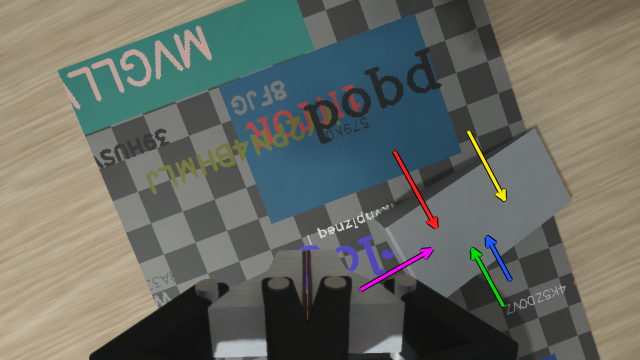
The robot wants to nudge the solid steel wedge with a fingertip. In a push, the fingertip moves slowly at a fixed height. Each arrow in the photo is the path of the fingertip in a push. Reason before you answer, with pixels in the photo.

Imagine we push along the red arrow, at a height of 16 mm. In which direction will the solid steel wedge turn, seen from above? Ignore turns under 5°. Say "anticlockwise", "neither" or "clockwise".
Center of mass: (457, 225)
Path: (394, 152) to (435, 227)
Looking along the push, its line passes 13 mm right of the center of mass.
Pushing on the right turns it counterclockwise.
Answer: anticlockwise
